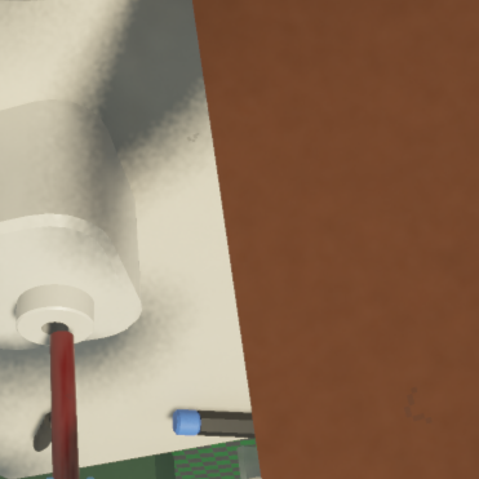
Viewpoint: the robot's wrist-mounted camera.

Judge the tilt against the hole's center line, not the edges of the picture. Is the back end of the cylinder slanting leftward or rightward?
It slants rightward.

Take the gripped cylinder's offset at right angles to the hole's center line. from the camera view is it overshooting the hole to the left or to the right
to the right

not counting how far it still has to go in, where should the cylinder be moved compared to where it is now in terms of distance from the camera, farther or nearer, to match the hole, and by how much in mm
nearer, 0.9 mm
